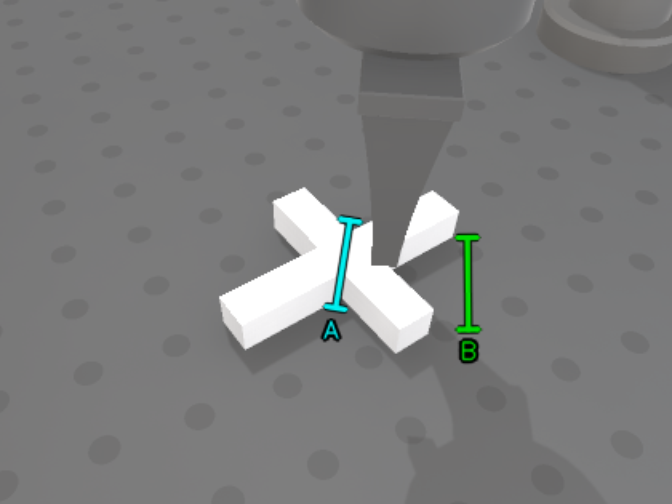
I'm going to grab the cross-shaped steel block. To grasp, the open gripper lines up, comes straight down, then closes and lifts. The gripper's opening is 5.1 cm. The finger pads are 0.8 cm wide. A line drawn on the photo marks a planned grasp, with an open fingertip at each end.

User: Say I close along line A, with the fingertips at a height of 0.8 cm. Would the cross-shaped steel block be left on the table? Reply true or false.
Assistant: false
